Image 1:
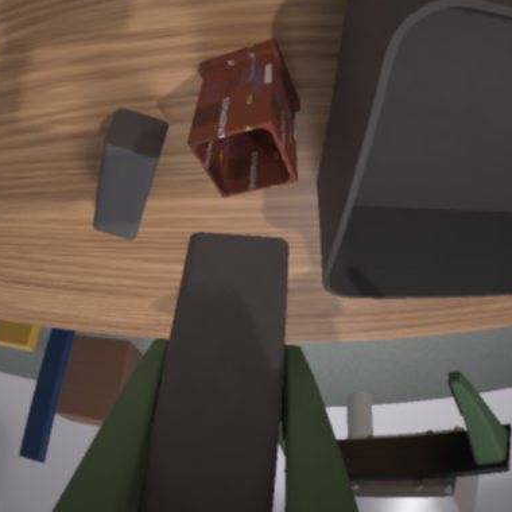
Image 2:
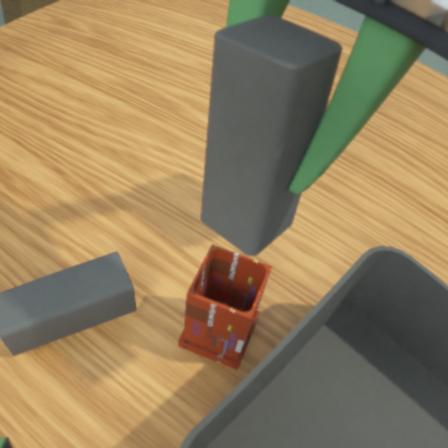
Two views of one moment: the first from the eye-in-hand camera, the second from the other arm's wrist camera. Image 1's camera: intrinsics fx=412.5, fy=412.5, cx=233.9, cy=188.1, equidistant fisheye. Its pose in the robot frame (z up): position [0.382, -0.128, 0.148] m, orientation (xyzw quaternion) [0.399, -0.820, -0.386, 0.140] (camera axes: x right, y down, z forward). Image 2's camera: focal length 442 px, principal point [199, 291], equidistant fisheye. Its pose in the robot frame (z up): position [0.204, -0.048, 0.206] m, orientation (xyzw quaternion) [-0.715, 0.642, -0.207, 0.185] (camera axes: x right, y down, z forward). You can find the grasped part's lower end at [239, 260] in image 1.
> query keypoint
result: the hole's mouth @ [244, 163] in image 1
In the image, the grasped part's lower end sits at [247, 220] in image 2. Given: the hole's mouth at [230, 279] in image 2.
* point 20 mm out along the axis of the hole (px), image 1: [240, 210]
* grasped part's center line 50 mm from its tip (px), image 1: [217, 445]
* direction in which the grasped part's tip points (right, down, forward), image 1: [0.10, -0.73, 0.67]
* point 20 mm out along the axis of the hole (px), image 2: [236, 250]
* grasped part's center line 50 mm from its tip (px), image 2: [269, 100]
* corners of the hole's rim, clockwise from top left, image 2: [213, 246], [268, 266], [249, 314], [190, 292]
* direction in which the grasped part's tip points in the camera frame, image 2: [-0.05, 0.55, 0.83]
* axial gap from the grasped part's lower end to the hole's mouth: 38 mm
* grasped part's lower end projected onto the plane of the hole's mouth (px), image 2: [233, 279]
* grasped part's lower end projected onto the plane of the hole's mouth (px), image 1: [247, 162]
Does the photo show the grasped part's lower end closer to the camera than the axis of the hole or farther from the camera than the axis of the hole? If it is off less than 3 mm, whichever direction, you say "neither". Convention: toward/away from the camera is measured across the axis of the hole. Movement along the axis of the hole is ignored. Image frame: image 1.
neither
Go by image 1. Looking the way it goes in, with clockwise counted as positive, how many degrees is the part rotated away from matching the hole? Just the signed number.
+21
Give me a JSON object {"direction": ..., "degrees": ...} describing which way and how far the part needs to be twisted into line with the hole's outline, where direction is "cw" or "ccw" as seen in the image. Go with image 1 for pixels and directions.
{"direction": "ccw", "degrees": 21}
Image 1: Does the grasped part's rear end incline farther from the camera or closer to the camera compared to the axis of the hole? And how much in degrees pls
closer, 1°
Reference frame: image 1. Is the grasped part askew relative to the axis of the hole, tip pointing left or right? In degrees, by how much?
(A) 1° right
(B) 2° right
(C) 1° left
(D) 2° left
B
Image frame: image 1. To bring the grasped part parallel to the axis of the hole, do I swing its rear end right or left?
right
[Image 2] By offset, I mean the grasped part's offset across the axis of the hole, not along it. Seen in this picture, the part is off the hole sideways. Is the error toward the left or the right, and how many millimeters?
Toward the right, 1 mm
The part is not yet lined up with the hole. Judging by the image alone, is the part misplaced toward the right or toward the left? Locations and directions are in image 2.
Toward the right
